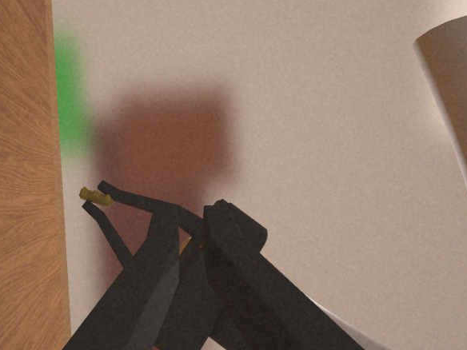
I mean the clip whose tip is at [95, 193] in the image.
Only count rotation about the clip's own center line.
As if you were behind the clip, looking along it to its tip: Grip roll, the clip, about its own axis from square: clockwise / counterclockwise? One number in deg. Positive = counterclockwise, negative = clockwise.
-19
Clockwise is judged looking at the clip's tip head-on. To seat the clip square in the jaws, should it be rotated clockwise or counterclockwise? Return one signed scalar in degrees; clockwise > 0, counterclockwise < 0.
+19
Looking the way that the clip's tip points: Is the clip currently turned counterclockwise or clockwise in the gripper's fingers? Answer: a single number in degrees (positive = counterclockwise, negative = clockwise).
-19
